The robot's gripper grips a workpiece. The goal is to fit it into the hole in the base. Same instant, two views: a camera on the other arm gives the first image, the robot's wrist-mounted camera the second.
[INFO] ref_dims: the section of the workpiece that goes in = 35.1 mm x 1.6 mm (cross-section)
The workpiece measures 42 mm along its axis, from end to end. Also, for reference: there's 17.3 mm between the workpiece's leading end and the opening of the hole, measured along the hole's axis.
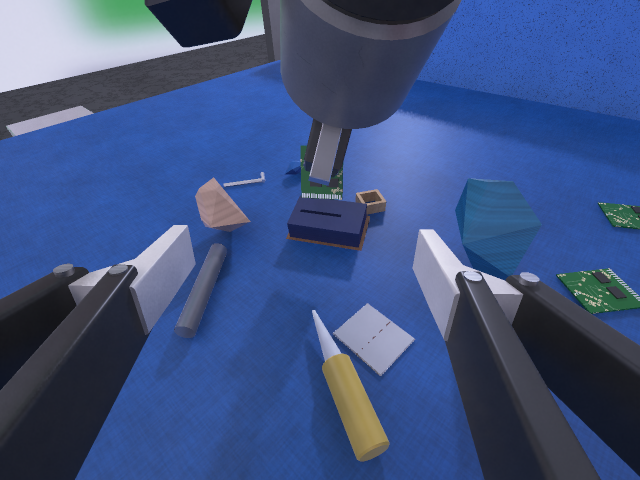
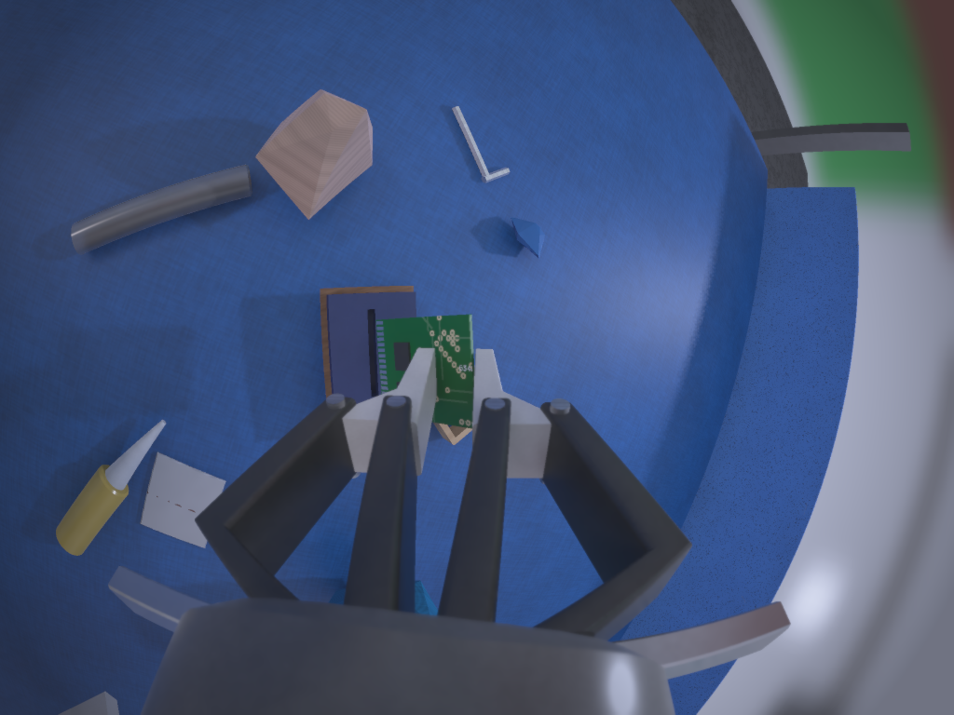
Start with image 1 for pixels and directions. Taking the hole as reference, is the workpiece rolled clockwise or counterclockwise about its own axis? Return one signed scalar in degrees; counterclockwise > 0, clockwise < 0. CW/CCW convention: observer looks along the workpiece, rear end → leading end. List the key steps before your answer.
Across its leading end, its midline runs from [301, 197] to [342, 199]
Matched to the hole, that would run from [301, 197] to [342, 199]
So it's rolled about 0°
=> 0
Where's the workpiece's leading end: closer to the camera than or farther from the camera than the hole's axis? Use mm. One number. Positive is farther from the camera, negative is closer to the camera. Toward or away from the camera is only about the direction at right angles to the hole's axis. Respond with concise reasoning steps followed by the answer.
Image 1: leading end at [321, 198], hole at [320, 213]
Image 2: leading end at [380, 367], hole at [372, 353]
Let g be the gap along the axis, d the offset away from image 1's camera, and s the offset to the right in image 1
s ≈ 2.3 mm
In image 1 it looks 11.8 mm out along the axis: 0.72 g + 0.7 d = 11.8
In image 2 it looks 1.8 mm across the axis (down is positive): -0.9 d + 0.43 s = 1.8
Solving: g = 17.3 mm, d = -0.9 mm
=> -0.9
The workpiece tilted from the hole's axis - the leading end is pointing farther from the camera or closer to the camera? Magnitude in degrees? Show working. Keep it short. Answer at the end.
Leading end at [321, 198]
10 mm back along its center line: [321, 186]
If it were straight, that would be at [320, 189]
The difference has a component of 4.0 px farther from the camera
At about 0.8 px/mm, that's 4.0 / 0.8 = 5.0 mm
Its rear end leans asin(5.0 / 10) = 30° that way, so its leading end points closer to the camera
=> 30° closer
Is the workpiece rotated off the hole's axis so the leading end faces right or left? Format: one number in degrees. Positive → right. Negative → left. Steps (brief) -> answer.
Leading end at [321, 198]
10 mm back along its center line: [321, 186]
If it were straight, that would be at [320, 189]
The difference has a component of 1.2 px right
At about 1.23 px/mm, that's 1.2 / 1.23 = 1.0 mm
Its rear end leans asin(1.0 / 10) = 6° that way, so its leading end points left
=> -6
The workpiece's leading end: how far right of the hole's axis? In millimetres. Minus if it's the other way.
2.3
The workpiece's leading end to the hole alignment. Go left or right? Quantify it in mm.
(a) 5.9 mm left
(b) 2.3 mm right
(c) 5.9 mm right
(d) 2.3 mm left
d
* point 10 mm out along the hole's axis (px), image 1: [319, 204]
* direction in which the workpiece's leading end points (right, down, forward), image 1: [0.00, 0.95, 0.31]
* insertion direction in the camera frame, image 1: [0.08, 0.66, 0.75]
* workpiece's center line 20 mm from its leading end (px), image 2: [419, 369]
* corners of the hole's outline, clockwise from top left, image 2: [367, 309], [375, 309], [378, 396], [371, 397]
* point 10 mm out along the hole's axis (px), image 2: [377, 357]
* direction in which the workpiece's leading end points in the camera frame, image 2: [-0.82, -0.03, 0.57]
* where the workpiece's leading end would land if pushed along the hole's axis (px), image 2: [372, 359]
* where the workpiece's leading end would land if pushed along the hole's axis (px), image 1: [323, 213]
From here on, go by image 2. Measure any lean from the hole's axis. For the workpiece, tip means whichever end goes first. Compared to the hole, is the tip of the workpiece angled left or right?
Left.
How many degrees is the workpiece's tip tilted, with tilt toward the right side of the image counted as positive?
-31°
